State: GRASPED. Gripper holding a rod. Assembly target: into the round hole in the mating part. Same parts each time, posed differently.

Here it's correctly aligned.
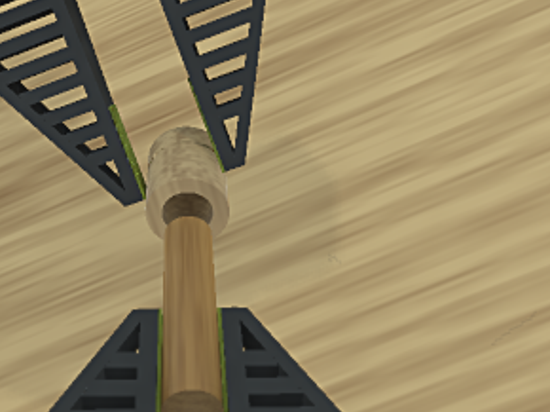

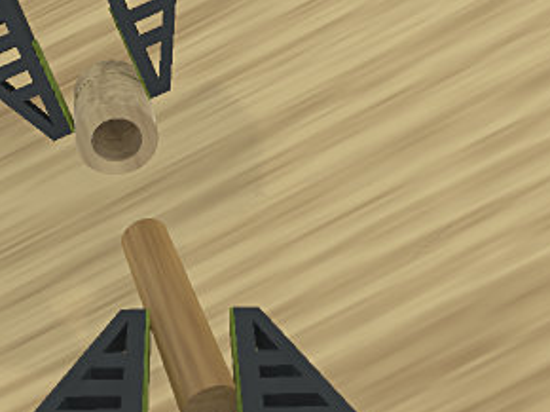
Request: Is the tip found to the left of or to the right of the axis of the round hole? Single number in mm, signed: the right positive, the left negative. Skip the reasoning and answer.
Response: 3.3
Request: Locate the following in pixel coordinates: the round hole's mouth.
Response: x=117, y=140
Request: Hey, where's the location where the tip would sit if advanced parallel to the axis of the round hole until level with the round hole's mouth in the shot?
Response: x=137, y=187
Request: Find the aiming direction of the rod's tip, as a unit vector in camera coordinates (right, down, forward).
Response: [-0.27, -0.48, 0.84]

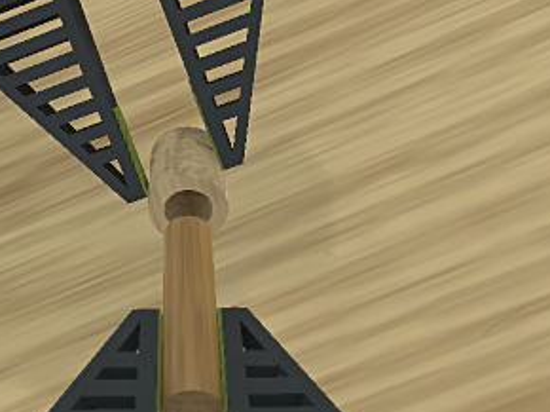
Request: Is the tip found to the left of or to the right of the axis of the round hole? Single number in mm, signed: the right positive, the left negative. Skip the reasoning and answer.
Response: -0.2
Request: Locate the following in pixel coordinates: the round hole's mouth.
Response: x=188, y=209
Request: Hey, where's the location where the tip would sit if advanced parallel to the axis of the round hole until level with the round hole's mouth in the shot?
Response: x=187, y=195
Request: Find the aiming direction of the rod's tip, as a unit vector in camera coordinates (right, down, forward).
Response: [0.01, -0.50, 0.87]

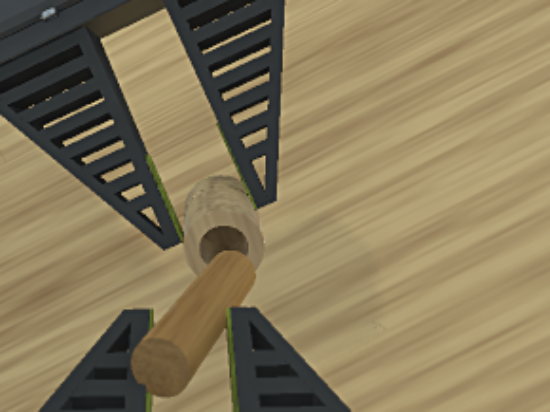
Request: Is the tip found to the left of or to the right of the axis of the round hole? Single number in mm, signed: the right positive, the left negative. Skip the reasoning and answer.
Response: 1.5
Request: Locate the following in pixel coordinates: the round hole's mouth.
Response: x=223, y=248
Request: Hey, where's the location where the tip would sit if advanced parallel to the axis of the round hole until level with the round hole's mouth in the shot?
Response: x=229, y=246
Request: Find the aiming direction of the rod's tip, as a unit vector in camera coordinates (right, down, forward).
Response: [0.34, -0.14, 0.93]
